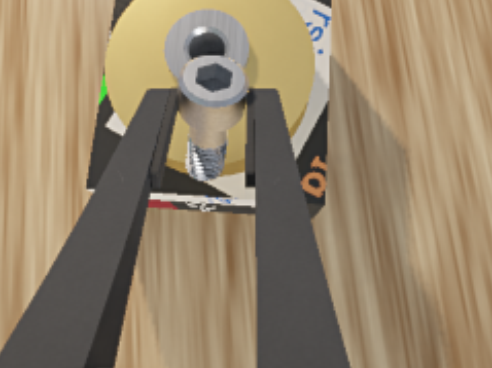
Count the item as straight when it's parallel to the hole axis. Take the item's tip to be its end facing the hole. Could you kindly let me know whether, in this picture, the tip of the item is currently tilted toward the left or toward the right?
The tip is tilted toward the left.

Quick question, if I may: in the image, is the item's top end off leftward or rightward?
It is off 14° rightward.

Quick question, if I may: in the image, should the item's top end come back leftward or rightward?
It should come back 14° leftward.

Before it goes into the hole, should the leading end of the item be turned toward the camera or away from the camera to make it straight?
away

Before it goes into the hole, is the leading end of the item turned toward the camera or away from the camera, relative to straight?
toward

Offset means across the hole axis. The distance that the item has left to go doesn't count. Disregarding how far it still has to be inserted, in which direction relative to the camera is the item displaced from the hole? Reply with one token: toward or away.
toward

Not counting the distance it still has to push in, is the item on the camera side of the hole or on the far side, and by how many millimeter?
On the camera side, 42.8 mm.

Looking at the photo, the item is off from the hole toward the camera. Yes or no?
Yes
